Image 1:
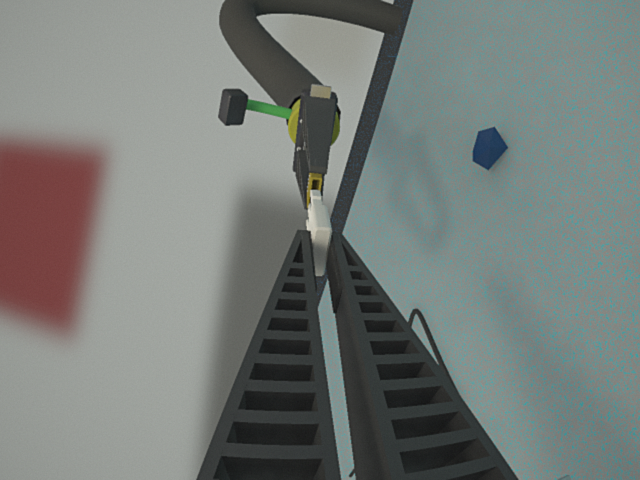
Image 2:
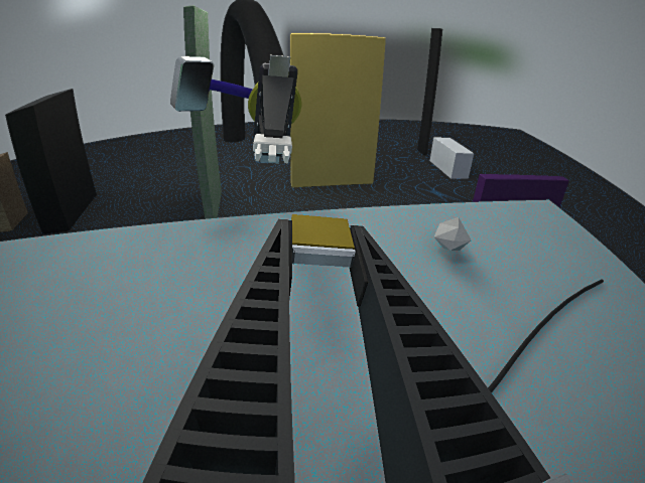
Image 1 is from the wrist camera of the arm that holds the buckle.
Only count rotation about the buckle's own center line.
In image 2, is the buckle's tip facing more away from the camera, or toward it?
Toward
